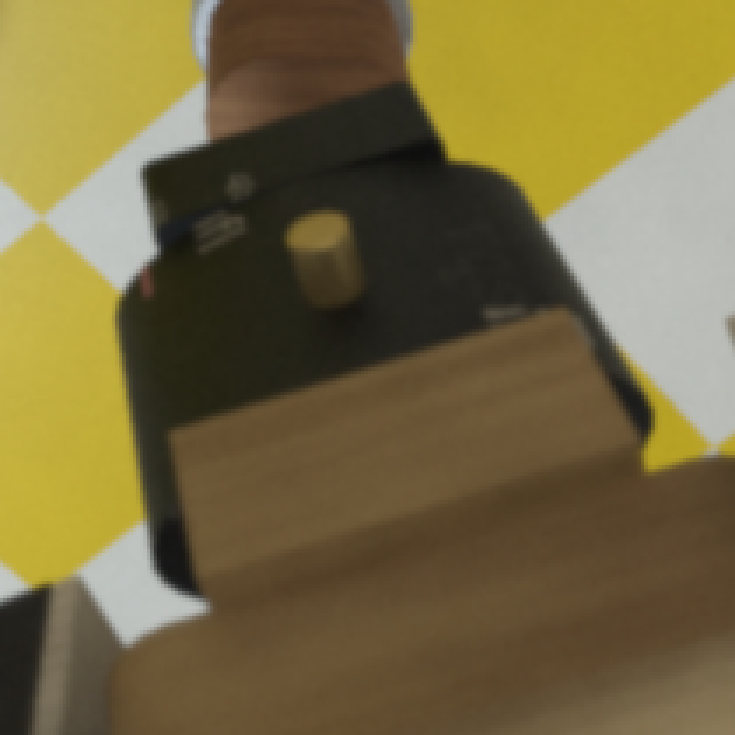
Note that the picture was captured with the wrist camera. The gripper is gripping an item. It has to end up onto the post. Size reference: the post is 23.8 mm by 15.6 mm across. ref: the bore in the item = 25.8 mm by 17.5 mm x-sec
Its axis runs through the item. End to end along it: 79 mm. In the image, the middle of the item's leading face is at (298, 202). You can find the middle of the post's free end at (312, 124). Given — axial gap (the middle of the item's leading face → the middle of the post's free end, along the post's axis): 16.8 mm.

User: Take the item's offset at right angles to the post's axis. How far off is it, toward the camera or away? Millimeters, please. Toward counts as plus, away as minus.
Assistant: -1.2 mm
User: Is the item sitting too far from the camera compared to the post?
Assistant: Yes
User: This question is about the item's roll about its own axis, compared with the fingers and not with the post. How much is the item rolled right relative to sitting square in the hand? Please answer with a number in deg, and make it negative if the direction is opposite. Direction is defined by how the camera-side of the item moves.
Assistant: +10
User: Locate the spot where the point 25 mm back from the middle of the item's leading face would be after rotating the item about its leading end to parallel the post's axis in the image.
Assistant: (309, 324)
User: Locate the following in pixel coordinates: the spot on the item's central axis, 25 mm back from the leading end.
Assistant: (347, 338)
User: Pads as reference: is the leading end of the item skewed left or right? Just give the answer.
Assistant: Left
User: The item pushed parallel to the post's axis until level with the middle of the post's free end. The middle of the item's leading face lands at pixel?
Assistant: (292, 136)
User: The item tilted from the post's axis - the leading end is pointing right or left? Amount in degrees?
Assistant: 8 degrees left
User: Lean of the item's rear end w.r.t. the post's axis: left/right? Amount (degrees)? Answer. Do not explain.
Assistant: 8 degrees right
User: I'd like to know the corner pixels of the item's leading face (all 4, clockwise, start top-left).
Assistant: (135, 163), (410, 74), (452, 240), (193, 322)
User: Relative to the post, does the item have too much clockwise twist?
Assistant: No.
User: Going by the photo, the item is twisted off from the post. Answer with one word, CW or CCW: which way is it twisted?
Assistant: CCW
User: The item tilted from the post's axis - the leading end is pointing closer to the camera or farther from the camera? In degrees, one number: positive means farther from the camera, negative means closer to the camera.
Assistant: -5
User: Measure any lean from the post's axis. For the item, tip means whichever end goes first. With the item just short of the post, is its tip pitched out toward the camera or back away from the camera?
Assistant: Out toward the camera
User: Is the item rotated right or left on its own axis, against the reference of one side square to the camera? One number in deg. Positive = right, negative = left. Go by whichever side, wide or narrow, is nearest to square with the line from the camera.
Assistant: +2
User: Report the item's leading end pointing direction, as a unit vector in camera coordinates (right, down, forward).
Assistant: [-0.14, -0.53, 0.84]
